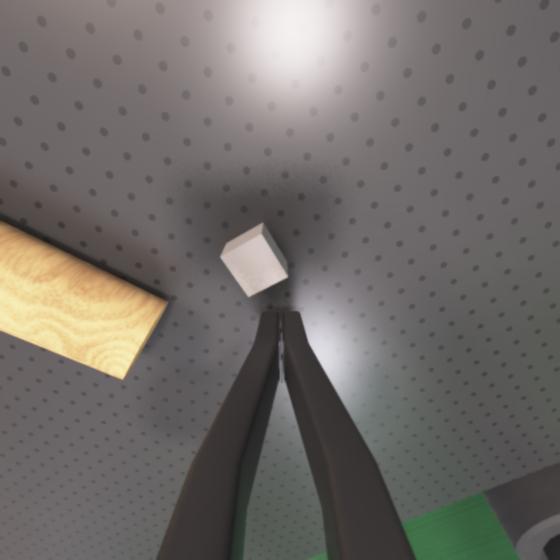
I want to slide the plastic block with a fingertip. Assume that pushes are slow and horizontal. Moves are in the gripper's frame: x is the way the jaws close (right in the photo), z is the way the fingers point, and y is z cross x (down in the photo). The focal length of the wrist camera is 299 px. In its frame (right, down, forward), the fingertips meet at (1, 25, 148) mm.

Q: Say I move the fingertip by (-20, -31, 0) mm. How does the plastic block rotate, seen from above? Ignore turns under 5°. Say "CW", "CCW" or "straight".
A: CW
